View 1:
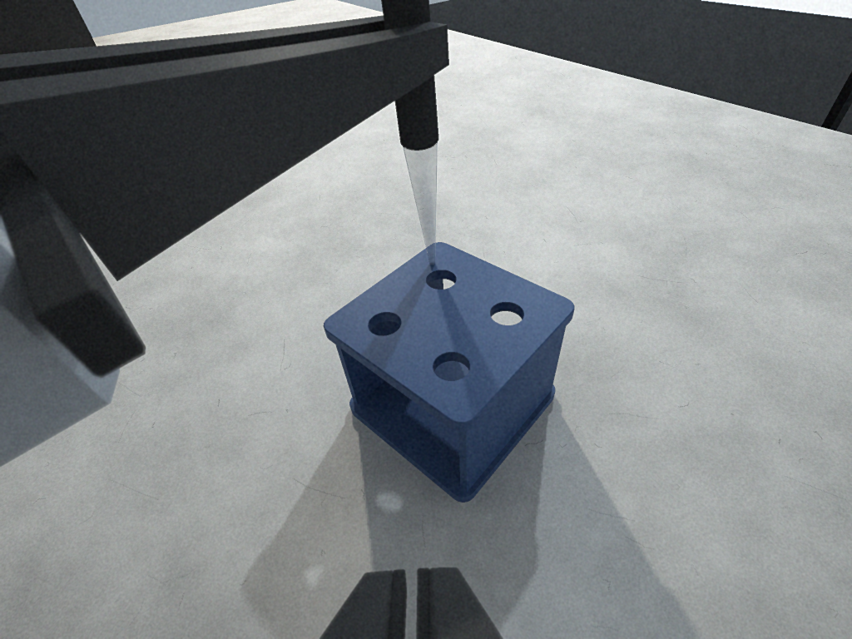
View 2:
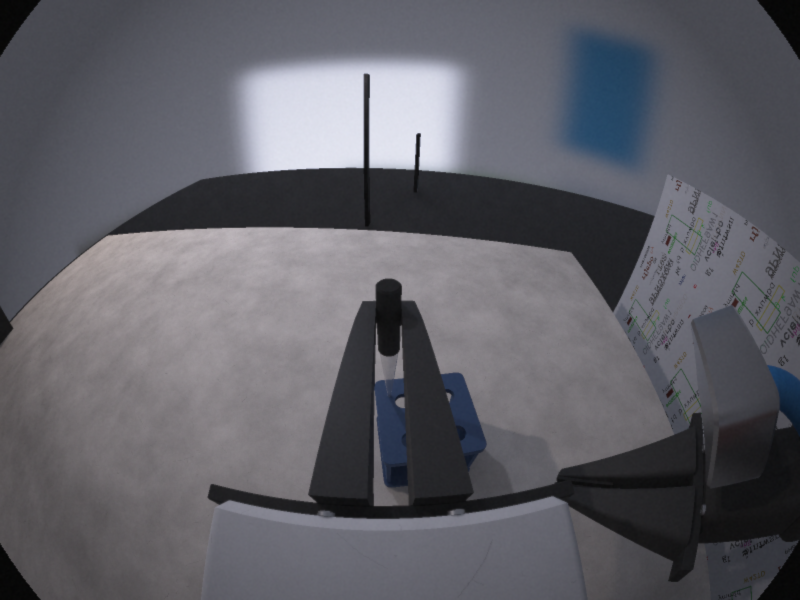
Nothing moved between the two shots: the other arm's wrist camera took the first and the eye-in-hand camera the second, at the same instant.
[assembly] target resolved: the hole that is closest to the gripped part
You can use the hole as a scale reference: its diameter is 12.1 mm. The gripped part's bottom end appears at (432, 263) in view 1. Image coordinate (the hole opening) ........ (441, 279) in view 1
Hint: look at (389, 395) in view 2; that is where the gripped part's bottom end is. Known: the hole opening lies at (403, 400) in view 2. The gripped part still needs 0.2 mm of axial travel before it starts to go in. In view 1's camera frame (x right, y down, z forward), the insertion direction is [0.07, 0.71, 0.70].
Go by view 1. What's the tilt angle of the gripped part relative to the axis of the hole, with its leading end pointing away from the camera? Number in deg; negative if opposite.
+1

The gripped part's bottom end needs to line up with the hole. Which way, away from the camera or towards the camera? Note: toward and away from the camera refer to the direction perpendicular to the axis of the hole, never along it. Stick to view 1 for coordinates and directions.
towards

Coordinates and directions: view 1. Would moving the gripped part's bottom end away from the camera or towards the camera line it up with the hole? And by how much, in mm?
towards, 10.4 mm

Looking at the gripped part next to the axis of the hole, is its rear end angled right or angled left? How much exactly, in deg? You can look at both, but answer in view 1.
left, 1 deg

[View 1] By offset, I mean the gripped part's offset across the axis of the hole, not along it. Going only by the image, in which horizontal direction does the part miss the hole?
Leftward

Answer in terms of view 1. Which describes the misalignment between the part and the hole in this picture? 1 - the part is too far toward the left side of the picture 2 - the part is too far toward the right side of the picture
1

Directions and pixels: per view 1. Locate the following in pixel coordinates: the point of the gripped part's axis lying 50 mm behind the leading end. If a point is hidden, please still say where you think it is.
(419, 143)

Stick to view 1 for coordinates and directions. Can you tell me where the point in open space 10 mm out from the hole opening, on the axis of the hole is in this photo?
(439, 258)

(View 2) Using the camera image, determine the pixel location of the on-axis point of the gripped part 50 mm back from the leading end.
(388, 349)

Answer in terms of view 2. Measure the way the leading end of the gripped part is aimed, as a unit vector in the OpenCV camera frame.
[-0.02, 0.78, 0.63]

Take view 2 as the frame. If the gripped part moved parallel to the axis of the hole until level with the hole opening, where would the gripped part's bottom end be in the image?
(389, 395)

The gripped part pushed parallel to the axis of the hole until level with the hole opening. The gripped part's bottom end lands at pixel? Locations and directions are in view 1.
(432, 263)
